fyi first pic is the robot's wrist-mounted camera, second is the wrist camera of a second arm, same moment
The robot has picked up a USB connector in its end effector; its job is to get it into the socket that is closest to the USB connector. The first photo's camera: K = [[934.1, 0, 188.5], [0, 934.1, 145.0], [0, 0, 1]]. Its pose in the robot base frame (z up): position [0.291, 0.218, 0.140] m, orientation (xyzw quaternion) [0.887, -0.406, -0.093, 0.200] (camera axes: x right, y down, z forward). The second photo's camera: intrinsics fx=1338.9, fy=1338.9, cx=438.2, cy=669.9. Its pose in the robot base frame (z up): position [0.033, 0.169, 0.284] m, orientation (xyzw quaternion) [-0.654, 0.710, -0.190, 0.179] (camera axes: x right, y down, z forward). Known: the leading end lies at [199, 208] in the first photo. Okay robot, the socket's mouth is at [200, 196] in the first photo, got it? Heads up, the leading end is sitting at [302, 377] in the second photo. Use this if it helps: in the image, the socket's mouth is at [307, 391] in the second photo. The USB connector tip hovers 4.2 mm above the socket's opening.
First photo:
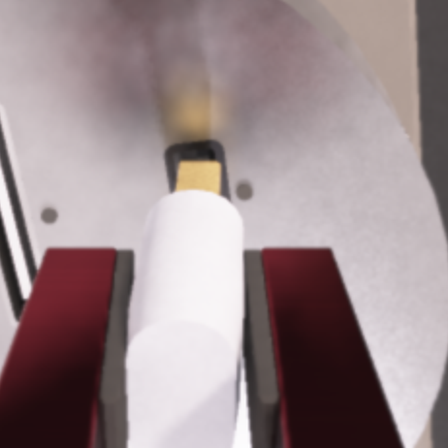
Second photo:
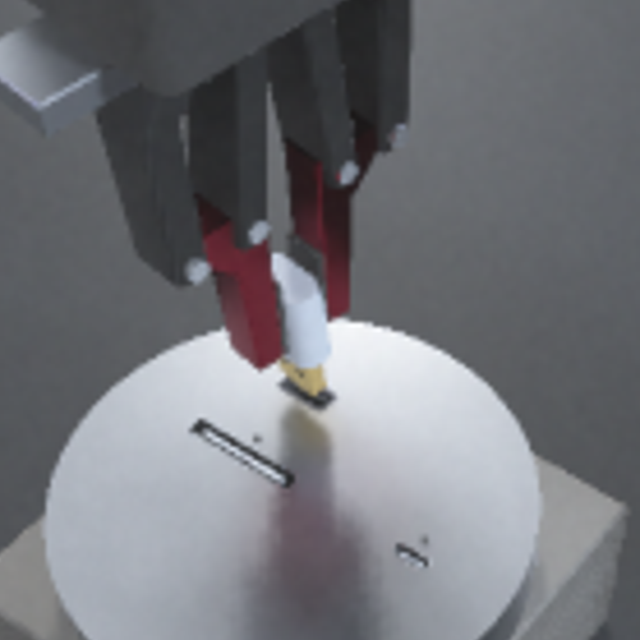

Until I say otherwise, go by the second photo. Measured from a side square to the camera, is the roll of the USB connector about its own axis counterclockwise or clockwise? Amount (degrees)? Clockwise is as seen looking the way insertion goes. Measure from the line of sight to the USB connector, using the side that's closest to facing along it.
Unclear from this view: probably between 28.0 degrees counterclockwise and 56.0 degrees counterclockwise. I'd look again from closer, or from another side.
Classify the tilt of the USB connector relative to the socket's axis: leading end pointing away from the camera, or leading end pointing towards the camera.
away
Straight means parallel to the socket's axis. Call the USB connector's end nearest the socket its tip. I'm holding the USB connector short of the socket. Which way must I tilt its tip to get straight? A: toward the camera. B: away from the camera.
A
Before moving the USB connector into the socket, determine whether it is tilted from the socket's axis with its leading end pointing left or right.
right
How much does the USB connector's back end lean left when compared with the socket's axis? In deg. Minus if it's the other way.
+2.2
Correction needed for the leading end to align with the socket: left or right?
right
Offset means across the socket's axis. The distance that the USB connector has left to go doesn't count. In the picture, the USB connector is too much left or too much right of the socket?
Too much left
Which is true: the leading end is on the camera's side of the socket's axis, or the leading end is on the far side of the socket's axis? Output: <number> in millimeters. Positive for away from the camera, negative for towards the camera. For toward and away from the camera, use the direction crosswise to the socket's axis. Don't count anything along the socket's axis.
+0.6
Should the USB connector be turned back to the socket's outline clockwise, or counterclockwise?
counterclockwise
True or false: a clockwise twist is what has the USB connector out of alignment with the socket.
True
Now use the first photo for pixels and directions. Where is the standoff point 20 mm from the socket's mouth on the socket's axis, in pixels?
[202, 294]
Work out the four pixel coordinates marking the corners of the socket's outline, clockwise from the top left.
[172, 153], [214, 147], [227, 239], [187, 243]
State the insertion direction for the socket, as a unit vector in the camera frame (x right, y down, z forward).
[0.00, -0.43, 0.90]
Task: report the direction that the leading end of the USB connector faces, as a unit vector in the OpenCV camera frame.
[0.06, -0.44, 0.90]
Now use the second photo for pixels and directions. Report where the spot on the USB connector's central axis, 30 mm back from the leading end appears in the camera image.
[285, 285]
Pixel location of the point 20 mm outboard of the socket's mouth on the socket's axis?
[299, 330]
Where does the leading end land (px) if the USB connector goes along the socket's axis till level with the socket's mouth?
[304, 389]
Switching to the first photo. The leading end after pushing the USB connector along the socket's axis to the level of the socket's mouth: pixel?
[199, 190]
